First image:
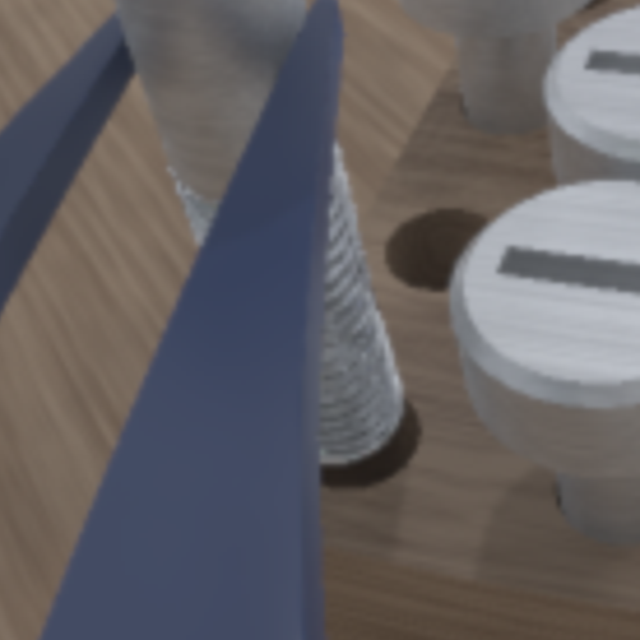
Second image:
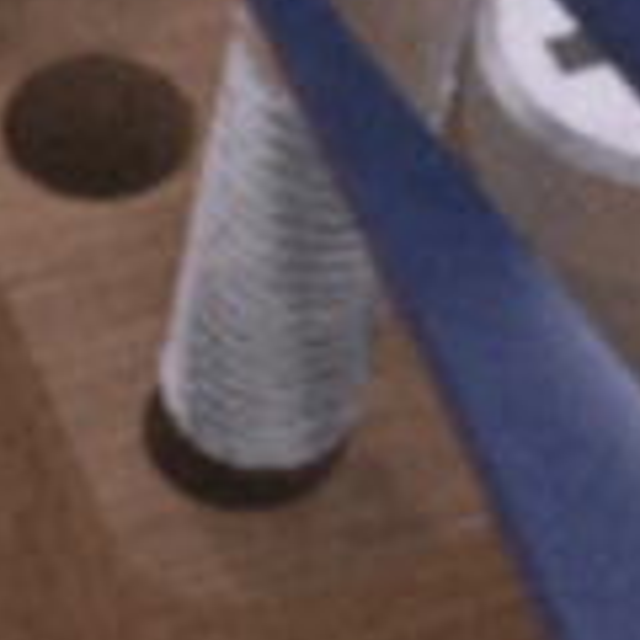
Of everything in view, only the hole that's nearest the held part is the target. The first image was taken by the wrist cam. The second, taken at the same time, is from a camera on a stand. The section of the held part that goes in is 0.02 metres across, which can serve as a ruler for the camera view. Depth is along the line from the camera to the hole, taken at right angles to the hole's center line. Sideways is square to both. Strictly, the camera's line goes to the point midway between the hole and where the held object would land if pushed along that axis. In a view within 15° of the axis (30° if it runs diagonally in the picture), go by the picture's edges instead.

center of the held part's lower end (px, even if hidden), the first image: (337,409)
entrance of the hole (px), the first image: (354,435)
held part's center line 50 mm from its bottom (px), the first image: (262,182)
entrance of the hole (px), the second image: (244,428)
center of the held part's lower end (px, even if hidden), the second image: (259,387)
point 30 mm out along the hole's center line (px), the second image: (255,236)
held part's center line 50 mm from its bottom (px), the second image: (337,81)
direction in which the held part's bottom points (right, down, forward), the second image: [-0.20, 0.57, 0.79]
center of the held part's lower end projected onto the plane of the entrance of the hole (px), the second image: (255,444)
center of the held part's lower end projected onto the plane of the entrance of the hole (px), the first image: (350,446)
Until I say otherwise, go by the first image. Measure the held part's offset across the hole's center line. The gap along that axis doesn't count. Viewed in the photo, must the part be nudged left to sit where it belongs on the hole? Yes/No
No
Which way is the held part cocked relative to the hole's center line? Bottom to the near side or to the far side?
far side
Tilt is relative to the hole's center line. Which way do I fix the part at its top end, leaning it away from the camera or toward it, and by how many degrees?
Away from the camera, 7.3°
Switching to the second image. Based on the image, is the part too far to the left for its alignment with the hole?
No
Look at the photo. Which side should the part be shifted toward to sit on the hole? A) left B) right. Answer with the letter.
A
